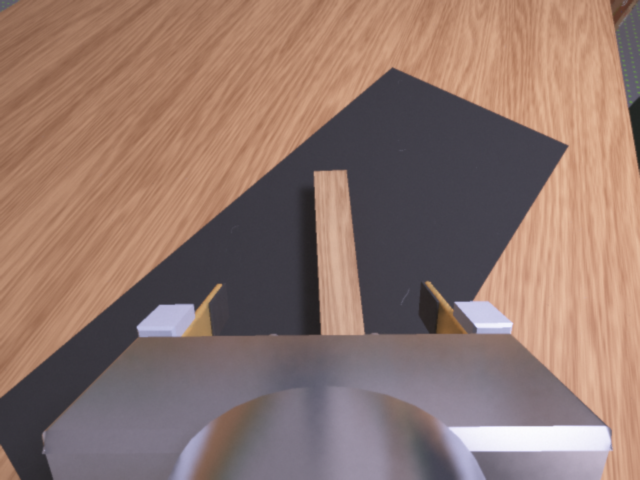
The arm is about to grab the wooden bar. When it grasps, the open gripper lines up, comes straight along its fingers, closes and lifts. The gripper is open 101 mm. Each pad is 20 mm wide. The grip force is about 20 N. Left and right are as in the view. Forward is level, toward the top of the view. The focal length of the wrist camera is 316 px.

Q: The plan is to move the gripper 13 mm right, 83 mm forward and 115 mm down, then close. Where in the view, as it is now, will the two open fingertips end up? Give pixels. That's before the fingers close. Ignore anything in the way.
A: (285, 256) and (388, 255)

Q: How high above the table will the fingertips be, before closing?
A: 16 mm

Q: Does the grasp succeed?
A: Yes.

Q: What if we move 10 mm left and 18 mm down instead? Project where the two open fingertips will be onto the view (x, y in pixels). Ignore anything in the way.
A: (217, 310) and (393, 308)

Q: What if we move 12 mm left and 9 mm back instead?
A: (203, 317) and (399, 315)

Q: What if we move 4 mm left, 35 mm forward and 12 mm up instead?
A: (223, 232) and (407, 230)

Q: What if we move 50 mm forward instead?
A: (239, 220) and (406, 218)

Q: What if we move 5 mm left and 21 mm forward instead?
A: (225, 264) and (405, 262)

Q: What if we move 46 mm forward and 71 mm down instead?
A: (260, 273) and (387, 272)

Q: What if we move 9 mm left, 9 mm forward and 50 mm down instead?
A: (236, 311) and (385, 310)

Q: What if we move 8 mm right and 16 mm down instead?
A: (248, 309) and (425, 307)
